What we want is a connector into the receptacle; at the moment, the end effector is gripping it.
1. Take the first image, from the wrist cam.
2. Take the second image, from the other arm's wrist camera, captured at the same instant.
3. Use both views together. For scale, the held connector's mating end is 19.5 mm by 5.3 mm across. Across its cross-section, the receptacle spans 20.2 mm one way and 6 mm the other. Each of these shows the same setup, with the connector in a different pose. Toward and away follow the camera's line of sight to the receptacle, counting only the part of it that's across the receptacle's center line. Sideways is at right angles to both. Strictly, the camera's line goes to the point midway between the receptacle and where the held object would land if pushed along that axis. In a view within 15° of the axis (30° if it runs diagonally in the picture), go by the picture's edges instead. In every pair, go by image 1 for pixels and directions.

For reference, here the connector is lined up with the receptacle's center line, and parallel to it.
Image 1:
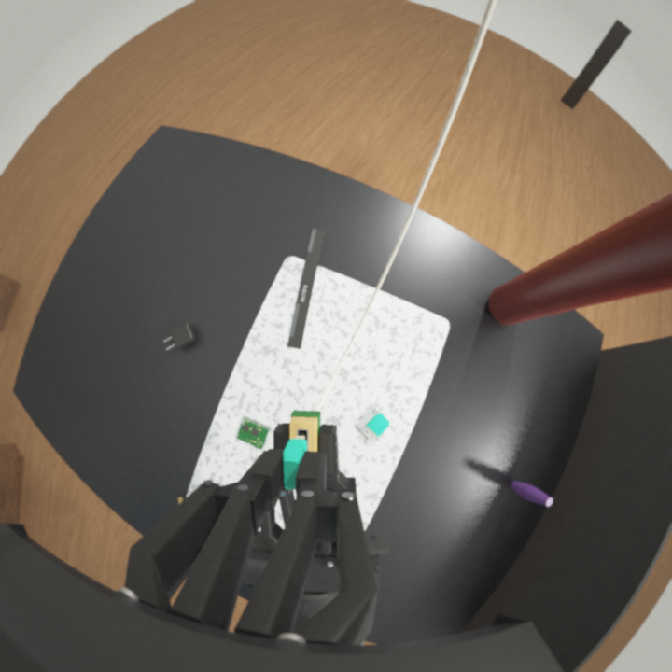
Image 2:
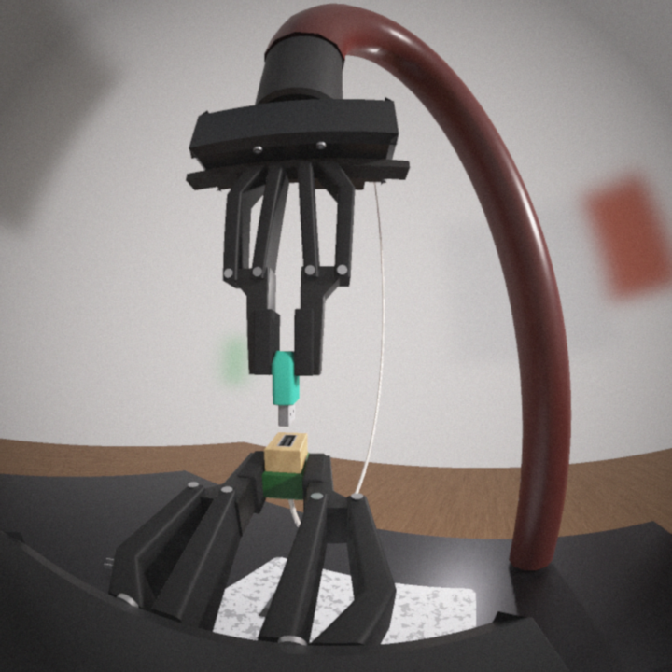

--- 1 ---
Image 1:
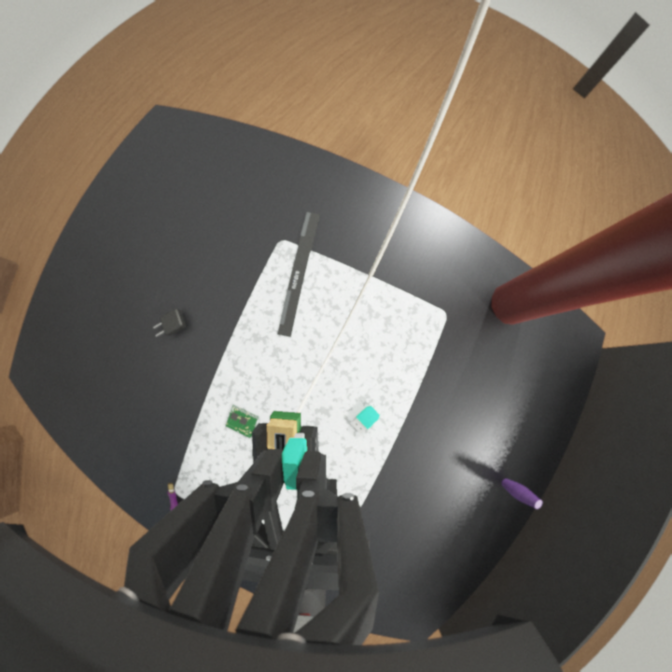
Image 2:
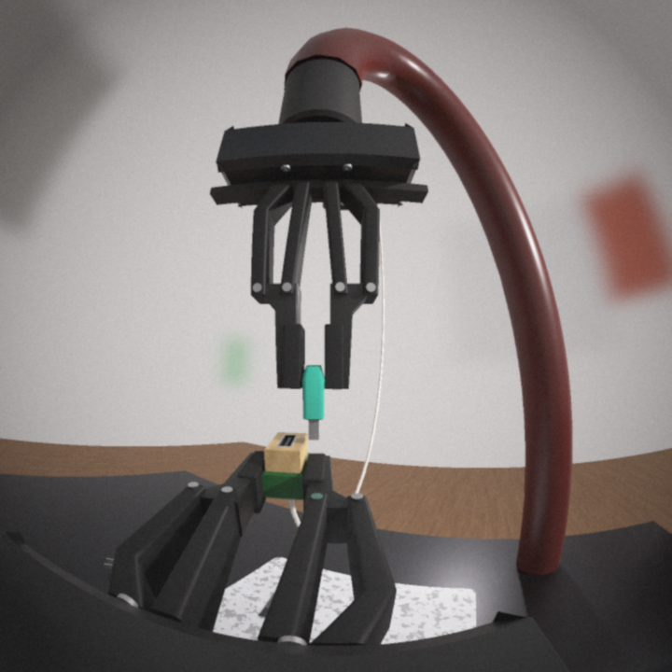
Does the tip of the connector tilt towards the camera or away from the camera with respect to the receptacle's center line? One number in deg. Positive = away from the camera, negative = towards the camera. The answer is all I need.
0
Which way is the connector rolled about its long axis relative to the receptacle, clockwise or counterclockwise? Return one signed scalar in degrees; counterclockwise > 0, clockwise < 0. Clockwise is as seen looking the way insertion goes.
4
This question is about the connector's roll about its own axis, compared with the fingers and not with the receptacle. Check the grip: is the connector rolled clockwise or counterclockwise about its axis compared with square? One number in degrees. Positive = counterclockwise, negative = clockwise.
2
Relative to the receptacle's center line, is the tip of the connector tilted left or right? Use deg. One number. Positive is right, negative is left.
0
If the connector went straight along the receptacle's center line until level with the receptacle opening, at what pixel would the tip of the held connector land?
(301, 445)
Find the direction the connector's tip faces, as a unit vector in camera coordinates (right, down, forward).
[0.03, -0.08, 1.00]

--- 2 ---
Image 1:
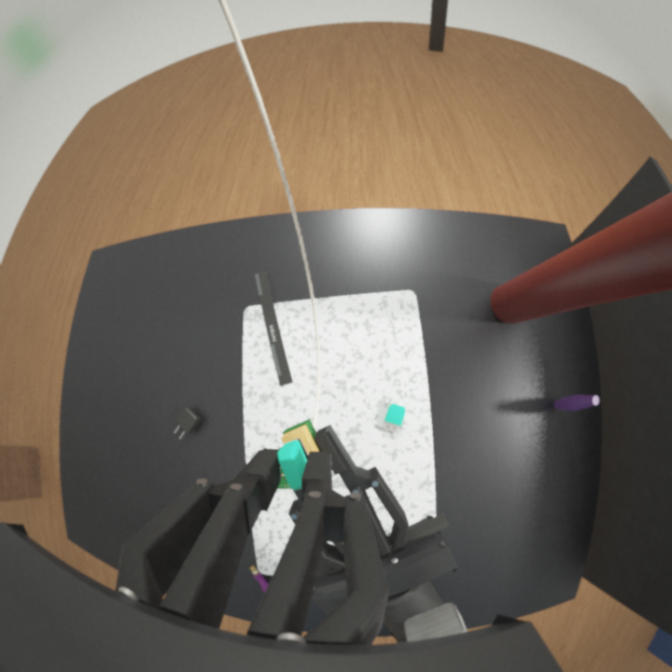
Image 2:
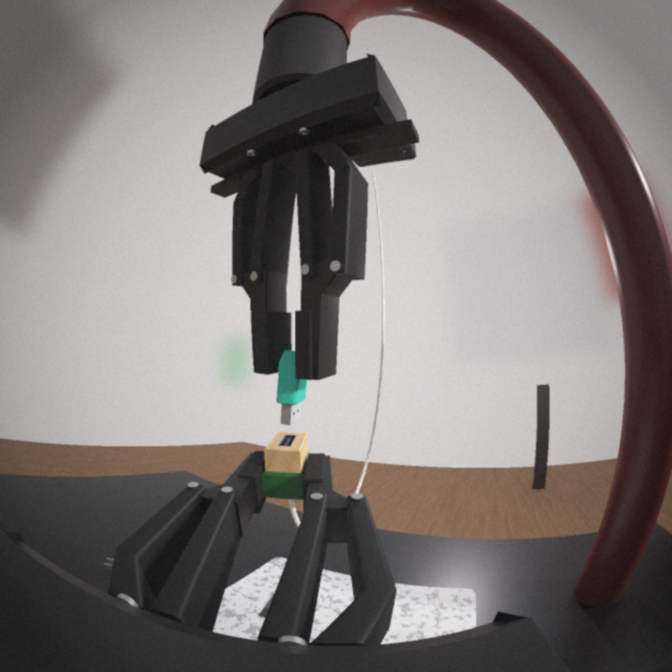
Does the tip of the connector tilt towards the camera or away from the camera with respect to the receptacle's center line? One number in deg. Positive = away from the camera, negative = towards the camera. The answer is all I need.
4
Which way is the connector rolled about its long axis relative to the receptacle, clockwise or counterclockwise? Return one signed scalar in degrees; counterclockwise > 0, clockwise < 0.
-6
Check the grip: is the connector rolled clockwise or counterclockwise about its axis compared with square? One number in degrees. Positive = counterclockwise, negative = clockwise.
22
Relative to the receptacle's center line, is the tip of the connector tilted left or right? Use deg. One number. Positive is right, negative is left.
-3
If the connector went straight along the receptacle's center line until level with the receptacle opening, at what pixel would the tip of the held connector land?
(302, 450)
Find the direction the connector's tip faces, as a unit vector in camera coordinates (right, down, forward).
[-0.01, 0.13, 0.99]

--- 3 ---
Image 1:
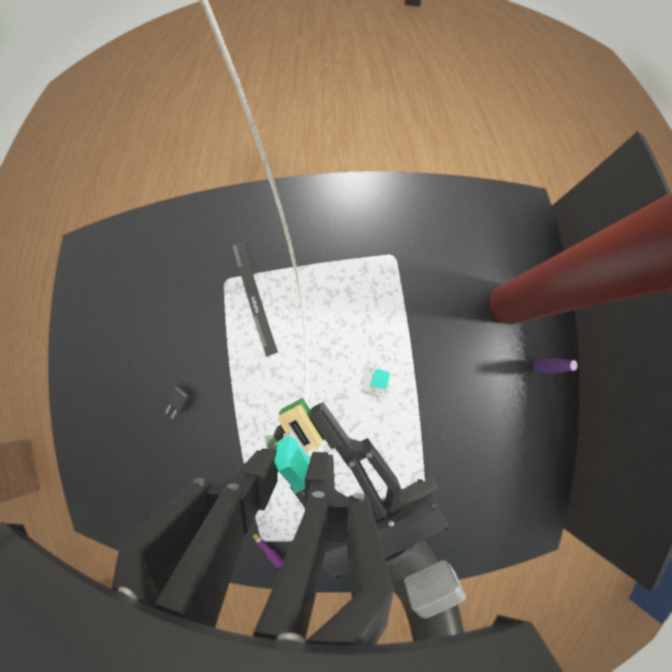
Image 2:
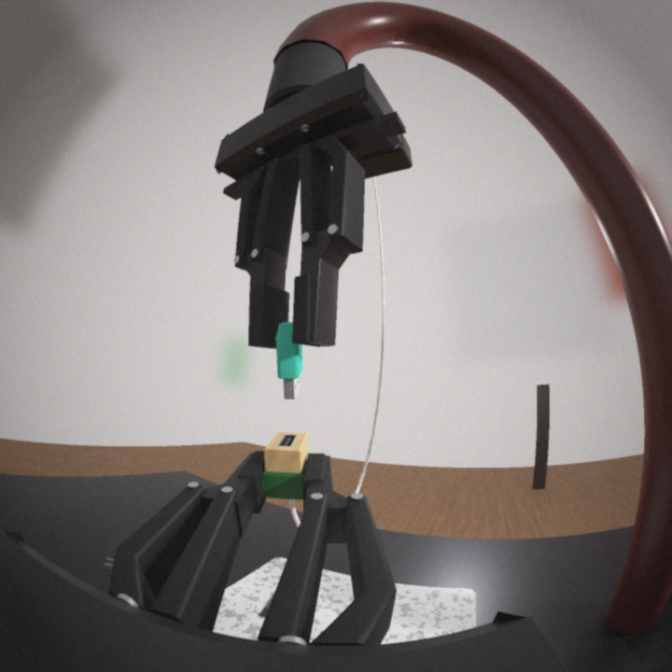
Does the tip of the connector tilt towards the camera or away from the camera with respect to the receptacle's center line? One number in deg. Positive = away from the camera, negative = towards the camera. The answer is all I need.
-6
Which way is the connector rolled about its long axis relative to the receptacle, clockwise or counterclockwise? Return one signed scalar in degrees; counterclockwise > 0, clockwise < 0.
2
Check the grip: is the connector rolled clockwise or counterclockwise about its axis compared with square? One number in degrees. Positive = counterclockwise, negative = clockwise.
31
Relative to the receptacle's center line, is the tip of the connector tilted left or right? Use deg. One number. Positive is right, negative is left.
-6
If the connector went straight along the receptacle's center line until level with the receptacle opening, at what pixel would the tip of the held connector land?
(300, 428)
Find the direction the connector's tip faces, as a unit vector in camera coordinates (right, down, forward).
[-0.07, -0.20, 0.98]
